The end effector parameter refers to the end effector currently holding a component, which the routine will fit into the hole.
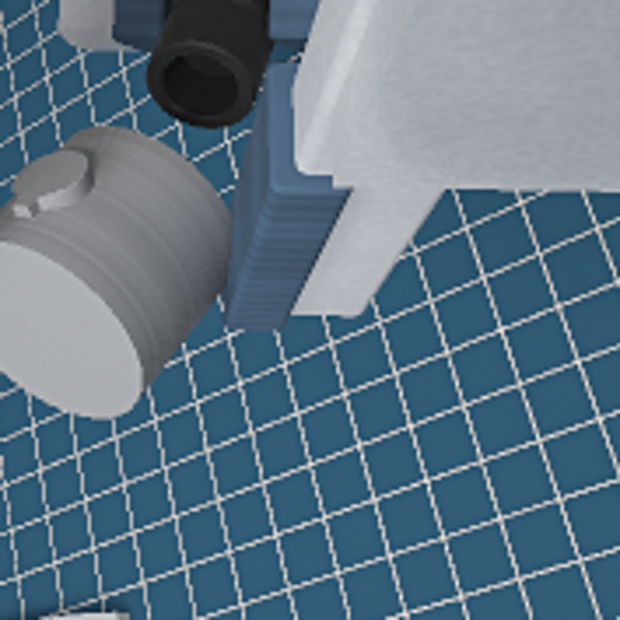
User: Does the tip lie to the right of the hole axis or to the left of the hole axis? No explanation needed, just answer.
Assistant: right

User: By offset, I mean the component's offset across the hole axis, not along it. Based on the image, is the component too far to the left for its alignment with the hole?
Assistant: No

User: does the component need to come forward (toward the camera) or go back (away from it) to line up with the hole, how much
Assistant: forward, 4.1 mm

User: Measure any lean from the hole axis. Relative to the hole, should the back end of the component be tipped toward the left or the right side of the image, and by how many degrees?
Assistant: Toward the right side, 15.6 degrees

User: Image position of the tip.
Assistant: (177, 176)

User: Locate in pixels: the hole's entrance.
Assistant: (199, 88)

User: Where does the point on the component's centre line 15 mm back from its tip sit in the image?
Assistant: (108, 256)

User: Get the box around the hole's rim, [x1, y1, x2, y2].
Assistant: [161, 57, 237, 118]

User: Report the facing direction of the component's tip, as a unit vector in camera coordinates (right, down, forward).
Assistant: [0.55, -0.64, 0.54]

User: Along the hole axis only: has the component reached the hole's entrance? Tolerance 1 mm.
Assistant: no

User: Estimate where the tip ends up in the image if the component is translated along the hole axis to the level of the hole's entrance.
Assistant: (200, 115)

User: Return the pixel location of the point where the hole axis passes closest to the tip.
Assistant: (176, 149)
